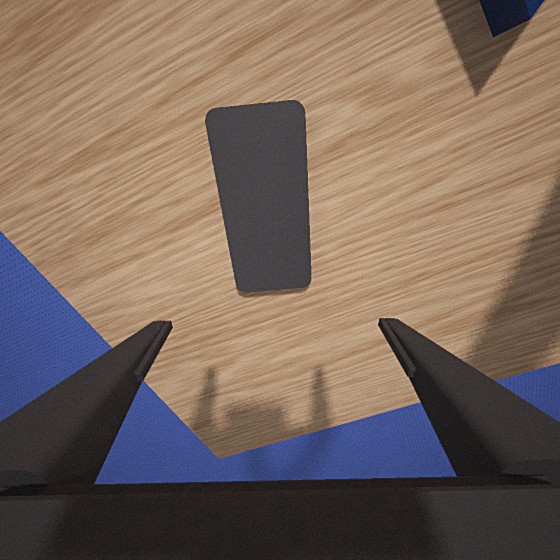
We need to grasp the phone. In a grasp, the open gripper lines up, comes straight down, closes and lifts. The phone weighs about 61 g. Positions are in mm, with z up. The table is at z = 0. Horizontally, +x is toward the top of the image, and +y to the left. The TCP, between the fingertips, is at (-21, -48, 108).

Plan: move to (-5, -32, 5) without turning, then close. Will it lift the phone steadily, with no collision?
Yes
